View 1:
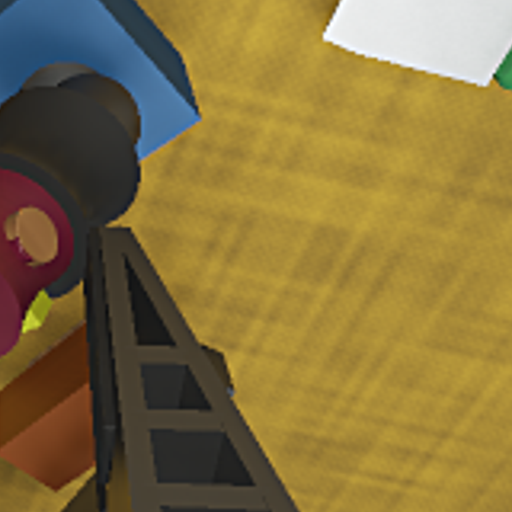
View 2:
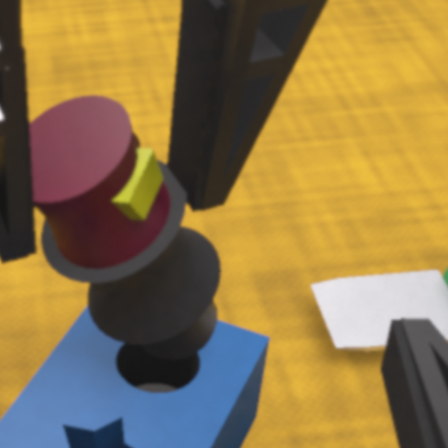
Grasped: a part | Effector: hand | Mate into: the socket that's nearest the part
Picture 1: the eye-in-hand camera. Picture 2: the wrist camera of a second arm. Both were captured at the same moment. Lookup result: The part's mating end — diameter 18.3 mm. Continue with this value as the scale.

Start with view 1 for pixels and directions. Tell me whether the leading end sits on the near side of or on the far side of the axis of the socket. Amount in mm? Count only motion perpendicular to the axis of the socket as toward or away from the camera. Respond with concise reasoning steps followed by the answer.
View 1: leading end at [98, 112], socket at [64, 106]
View 2: leading end at [180, 327], socket at [157, 361]
Let g be the gap along the axis, d the offset away from view 1's camera, and s the offset to the right in view 1
s ≈ 6.2 mm
In view 1 it looks 1.8 mm out along the axis: 0.47 g + 0.88 d - 0.03 s = 1.8
In view 2 it looks 7.5 mm out along the axis: 0.68 g - 0.6 d + 0.41 s = 7.5
Solving: g = 6.3 mm, d = -1.1 mm
Final answer: 1.1 mm to the near side
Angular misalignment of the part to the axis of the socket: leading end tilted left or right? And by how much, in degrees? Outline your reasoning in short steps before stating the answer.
Leading end at [98, 112]
30 mm back along its center line: [32, 197]
If it were straight, that would be at [110, 200]
The difference has a component of 77.1 px left
At about 6.18 px/mm, that's 77.1 / 6.18 = 12.5 mm
Its tail end leans asin(12.5 / 30) = 25° that way, so its leading end points right
Final answer: 25° right
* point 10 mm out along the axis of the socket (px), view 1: [66, 131]
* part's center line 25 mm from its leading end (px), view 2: [140, 263]
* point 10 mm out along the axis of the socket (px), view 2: [159, 329]
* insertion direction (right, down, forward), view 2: [0.03, 0.70, 0.72]
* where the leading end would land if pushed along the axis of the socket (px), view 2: [179, 347]
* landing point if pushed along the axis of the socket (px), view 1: [96, 97]
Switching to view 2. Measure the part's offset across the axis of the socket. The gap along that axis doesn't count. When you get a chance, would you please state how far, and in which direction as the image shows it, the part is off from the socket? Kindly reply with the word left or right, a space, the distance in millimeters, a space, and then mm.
right 4.5 mm
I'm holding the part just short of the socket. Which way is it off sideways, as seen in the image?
Right.
